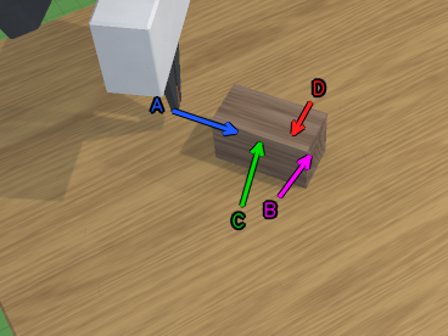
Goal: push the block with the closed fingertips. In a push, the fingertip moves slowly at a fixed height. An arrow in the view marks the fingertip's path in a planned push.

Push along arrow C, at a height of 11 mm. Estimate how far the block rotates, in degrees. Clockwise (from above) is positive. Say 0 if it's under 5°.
35
